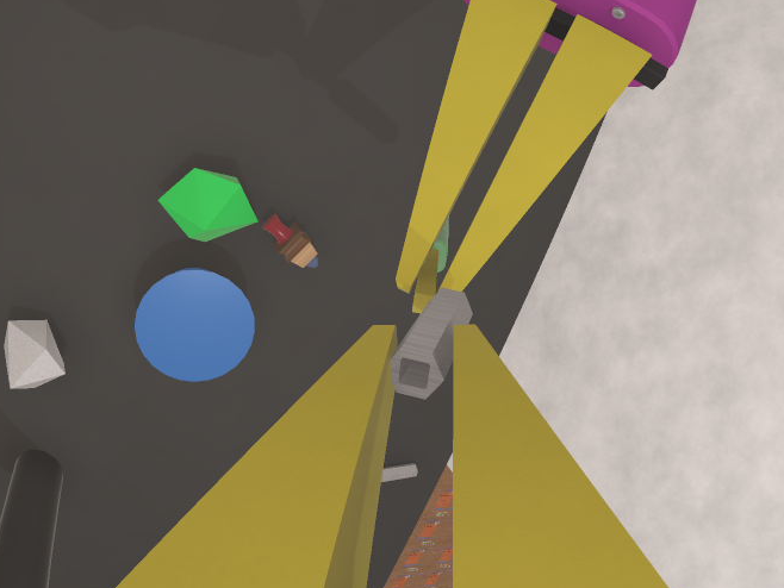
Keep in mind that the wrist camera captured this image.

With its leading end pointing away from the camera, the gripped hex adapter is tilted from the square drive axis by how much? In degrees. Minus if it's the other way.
2
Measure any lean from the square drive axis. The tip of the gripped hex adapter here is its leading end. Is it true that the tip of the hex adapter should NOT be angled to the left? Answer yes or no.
no
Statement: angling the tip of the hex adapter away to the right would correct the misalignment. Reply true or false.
false
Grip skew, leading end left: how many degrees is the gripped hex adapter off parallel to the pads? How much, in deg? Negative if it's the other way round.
-11
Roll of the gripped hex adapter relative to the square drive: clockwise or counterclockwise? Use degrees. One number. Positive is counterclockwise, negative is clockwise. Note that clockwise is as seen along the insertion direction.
1
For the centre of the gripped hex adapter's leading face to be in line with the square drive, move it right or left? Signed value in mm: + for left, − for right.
8.1
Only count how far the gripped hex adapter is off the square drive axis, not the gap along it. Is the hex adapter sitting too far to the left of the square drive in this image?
No
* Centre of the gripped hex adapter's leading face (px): (450, 308)
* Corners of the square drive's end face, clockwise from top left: (414, 293), (435, 296), (432, 315), (411, 312)
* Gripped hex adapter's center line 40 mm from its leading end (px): (416, 369)
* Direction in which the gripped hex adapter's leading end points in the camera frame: [0.19, -0.30, 0.93]
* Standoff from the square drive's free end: 2.7 mm
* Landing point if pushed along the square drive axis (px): (450, 305)
